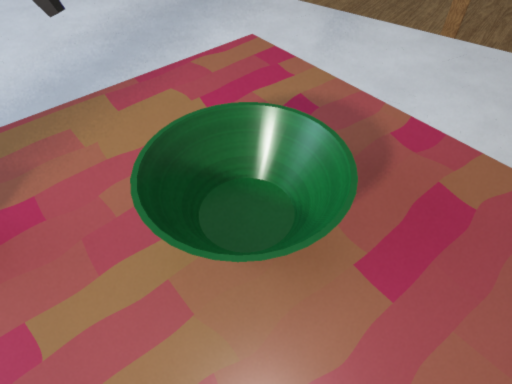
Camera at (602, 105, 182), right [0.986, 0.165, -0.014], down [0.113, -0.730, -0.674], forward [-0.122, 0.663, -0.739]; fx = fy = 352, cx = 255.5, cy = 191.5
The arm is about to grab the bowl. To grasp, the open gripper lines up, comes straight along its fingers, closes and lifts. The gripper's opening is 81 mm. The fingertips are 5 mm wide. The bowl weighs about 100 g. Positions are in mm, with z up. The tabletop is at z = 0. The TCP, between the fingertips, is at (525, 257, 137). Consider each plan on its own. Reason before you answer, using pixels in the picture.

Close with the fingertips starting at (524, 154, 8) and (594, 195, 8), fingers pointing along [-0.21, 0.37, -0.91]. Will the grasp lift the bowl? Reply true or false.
Open fingertips: (120, 343) and (274, 288)
Their height above the table: 8 mm
Way in: clear.
Between the pads: nothing. They close 10 mm to the side of it.
Answer: false

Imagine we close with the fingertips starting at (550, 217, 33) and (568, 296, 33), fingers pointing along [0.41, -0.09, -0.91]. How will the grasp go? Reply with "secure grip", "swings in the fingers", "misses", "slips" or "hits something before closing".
Open fingertips: (200, 216) and (256, 130)
Their height above the table: 33 mm
Way in: a finger hits the bowl at (250, 118).
Answer: hits something before closing
